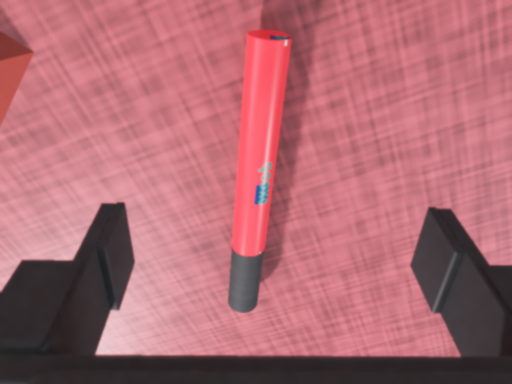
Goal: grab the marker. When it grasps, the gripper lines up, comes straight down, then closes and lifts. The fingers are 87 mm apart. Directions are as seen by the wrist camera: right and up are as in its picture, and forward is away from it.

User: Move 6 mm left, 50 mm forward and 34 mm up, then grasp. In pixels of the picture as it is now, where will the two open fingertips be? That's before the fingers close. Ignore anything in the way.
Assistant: [152, 140] and [358, 144]

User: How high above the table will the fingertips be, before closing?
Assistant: 8 mm

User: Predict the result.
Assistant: It's held firmly, and lifts cleanly.
